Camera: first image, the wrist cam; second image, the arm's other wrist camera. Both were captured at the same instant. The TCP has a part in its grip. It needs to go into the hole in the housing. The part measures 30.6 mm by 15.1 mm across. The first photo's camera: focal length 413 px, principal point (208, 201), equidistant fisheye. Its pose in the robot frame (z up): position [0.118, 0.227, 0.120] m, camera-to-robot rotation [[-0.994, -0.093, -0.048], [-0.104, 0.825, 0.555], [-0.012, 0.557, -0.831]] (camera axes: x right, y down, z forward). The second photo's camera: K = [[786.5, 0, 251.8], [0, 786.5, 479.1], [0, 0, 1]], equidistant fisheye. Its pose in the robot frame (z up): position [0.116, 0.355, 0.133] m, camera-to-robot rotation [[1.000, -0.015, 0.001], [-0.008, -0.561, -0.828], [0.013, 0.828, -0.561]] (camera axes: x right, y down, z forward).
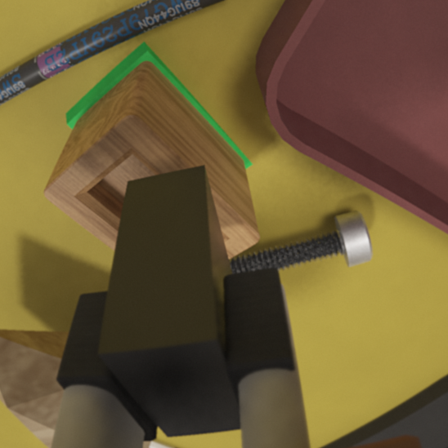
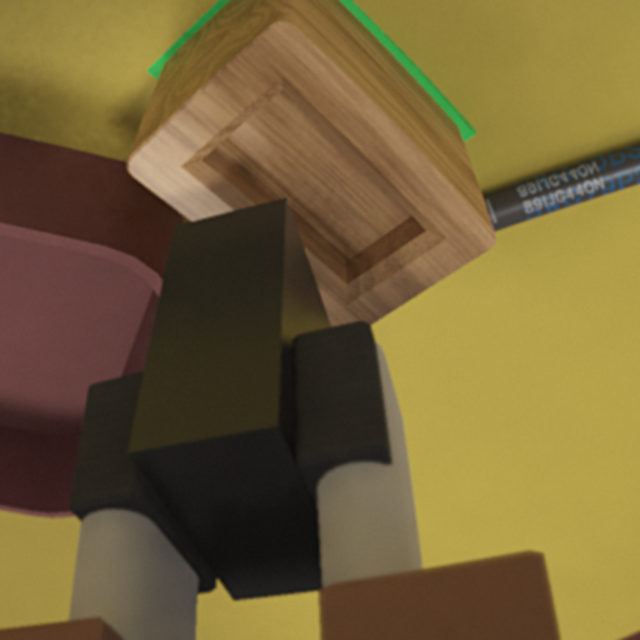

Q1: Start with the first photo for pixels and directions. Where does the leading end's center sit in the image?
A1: (184, 232)

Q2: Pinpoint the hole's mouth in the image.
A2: (154, 218)

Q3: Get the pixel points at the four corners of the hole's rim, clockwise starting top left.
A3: (85, 196), (131, 158), (219, 238), (173, 266)

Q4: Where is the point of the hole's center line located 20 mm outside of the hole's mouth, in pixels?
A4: (149, 279)

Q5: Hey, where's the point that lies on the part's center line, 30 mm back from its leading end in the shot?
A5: (186, 356)

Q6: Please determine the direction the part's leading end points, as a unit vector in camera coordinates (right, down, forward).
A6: [-0.05, -0.60, 0.80]

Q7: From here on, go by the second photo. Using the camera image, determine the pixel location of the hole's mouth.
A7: (318, 201)

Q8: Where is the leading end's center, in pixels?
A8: (265, 299)

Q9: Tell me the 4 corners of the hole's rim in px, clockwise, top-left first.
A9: (200, 166), (281, 95), (428, 238), (347, 292)

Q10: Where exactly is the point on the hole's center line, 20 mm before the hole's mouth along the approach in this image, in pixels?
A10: (320, 285)

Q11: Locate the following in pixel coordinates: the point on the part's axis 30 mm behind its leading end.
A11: (255, 470)

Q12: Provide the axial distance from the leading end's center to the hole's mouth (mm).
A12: 13.4 mm

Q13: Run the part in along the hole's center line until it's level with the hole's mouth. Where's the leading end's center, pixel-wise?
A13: (269, 243)

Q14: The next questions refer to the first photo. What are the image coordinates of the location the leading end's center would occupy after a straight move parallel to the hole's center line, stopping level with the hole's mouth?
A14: (184, 194)

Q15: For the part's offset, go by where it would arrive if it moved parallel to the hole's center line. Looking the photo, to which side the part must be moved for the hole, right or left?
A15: Left

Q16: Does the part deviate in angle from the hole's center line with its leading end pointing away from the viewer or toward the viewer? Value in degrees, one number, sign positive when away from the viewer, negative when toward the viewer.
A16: +1

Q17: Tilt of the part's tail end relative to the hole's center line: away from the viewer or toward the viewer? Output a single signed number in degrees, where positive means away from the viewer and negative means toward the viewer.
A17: -1

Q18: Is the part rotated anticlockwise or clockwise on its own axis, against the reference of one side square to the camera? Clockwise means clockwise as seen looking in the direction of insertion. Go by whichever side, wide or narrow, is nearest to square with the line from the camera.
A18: Anticlockwise

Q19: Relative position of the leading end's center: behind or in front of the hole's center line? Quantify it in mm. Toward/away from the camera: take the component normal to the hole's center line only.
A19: In front, 7.9 mm

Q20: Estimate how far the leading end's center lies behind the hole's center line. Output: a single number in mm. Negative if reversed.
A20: -7.9

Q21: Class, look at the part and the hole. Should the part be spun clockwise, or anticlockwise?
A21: anticlockwise

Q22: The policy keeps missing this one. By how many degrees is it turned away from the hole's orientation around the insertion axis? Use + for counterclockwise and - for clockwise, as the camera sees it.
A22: -27°
